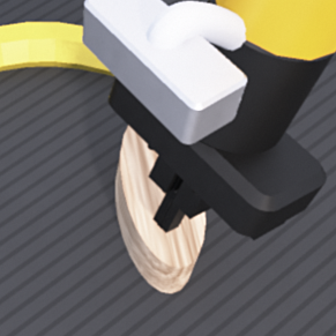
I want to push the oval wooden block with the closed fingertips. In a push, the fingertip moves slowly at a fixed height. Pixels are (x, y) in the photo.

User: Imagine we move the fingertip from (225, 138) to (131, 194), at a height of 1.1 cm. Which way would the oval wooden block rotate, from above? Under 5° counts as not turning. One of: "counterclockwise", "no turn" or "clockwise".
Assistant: counterclockwise
